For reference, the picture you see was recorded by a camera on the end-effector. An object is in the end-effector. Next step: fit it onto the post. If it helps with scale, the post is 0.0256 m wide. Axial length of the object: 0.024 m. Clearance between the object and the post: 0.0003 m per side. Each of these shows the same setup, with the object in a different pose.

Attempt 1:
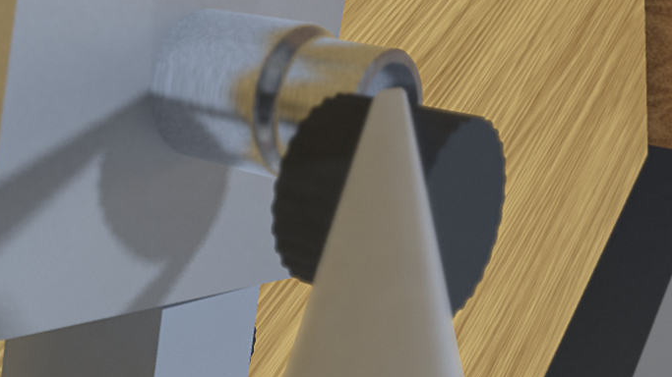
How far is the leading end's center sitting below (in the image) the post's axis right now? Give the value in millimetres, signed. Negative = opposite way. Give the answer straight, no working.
13.5

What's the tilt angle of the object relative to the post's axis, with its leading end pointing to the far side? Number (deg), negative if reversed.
0
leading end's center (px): (331, 187)
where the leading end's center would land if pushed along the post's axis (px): (331, 187)
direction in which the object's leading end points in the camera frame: [-0.86, -0.18, 0.47]

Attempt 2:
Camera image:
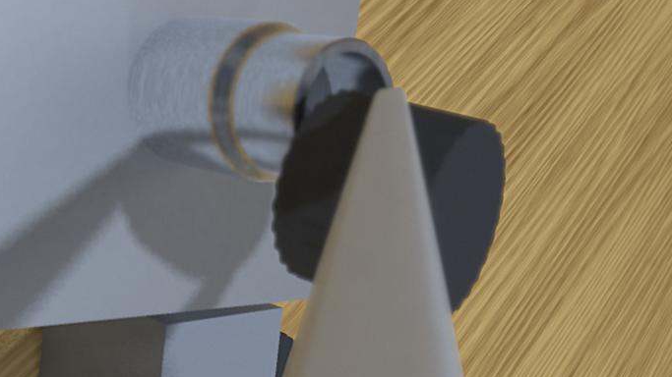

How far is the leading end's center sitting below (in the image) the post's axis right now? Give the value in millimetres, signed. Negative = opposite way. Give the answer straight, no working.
12.4

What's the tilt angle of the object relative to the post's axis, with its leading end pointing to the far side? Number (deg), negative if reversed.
-13
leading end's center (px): (331, 184)
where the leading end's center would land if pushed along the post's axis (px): (314, 180)
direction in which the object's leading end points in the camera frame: [-0.87, -0.22, 0.44]

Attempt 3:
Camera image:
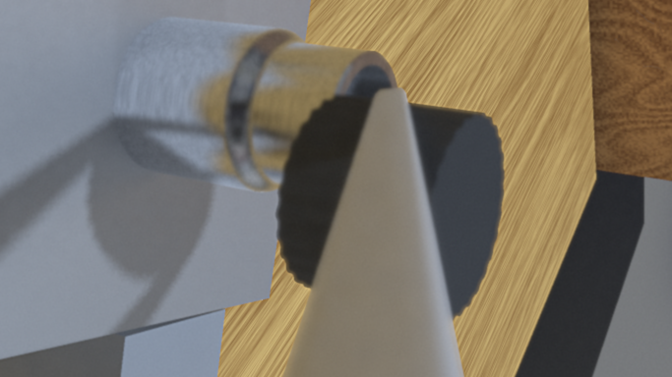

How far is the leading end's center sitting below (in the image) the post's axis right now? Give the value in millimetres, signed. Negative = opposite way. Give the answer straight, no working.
12.0

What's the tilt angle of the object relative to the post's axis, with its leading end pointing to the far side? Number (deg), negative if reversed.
0
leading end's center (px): (331, 191)
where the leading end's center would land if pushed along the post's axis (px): (330, 190)
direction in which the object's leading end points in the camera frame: [-0.90, -0.14, 0.42]

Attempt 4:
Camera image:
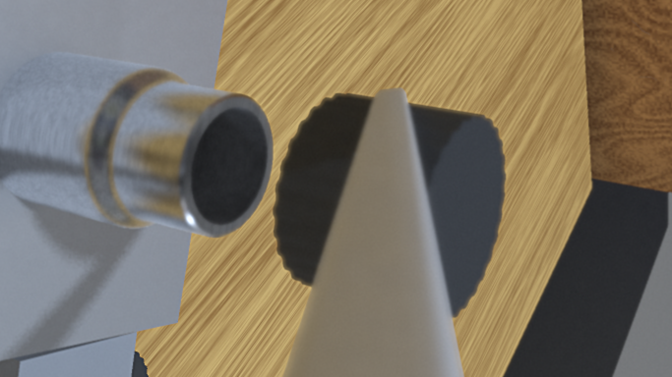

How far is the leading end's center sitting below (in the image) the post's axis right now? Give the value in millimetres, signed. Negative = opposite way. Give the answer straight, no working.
0.2

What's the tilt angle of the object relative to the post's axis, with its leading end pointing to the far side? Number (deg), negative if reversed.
0
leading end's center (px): (331, 189)
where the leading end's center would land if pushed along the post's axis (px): (230, 167)
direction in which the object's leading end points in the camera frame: [-0.88, -0.16, 0.45]

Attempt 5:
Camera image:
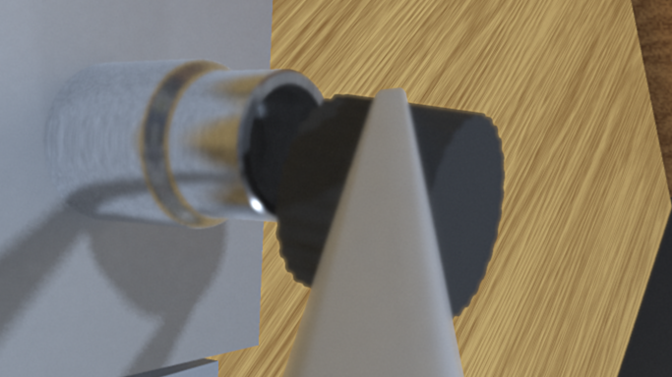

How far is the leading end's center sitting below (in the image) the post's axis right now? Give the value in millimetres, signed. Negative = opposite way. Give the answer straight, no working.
7.1

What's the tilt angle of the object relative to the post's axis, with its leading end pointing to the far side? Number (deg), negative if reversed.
-6
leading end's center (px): (331, 190)
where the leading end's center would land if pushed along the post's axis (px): (296, 188)
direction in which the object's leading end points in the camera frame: [-0.89, -0.14, 0.43]

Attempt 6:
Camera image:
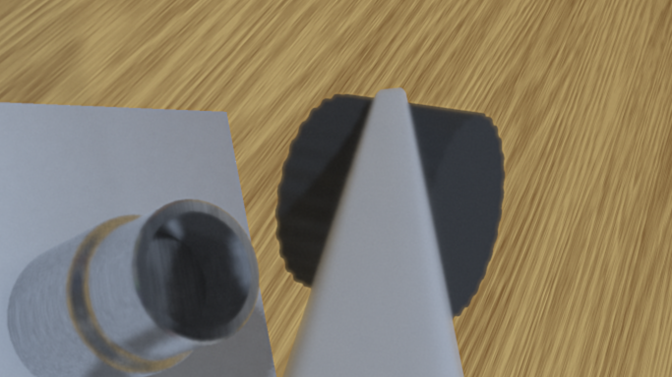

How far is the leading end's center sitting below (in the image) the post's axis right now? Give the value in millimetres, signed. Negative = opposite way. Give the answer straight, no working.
-4.2

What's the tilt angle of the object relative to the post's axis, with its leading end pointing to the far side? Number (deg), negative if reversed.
-12
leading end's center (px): (331, 190)
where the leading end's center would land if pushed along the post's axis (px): (238, 229)
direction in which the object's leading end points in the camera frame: [-0.89, -0.14, 0.43]

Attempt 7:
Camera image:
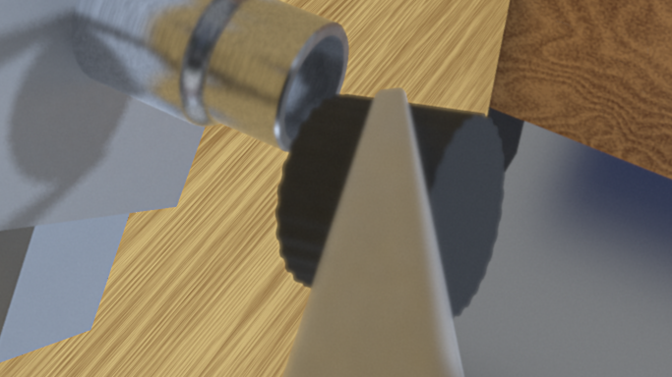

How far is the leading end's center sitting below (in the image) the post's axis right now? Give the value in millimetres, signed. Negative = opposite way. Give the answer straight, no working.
15.1

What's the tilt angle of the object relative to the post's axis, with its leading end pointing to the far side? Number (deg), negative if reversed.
10
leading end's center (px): (331, 190)
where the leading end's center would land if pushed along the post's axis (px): (251, 154)
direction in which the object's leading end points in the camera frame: [-0.89, -0.14, 0.43]

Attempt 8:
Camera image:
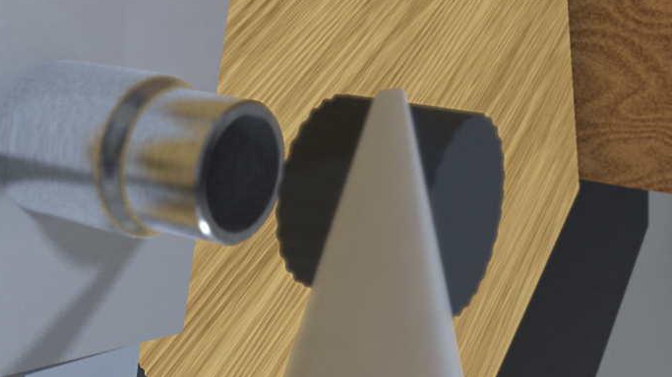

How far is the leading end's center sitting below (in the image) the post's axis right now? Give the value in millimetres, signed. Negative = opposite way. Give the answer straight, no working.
0.0

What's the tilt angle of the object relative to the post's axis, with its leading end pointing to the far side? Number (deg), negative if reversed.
0
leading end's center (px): (331, 190)
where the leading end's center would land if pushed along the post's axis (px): (244, 173)
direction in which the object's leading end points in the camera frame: [-0.89, -0.14, 0.43]
